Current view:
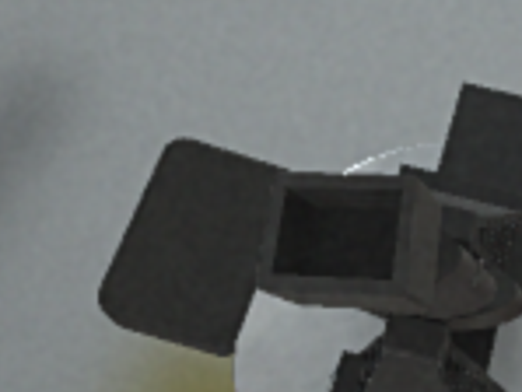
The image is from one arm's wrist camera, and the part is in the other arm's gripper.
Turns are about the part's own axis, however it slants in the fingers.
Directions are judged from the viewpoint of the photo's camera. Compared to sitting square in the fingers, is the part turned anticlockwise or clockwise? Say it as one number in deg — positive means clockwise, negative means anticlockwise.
-9
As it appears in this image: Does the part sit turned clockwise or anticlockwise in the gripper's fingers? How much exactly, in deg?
9° anticlockwise
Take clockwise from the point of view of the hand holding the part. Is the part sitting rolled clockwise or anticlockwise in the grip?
clockwise
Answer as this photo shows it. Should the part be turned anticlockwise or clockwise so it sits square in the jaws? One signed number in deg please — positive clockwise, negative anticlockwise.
9
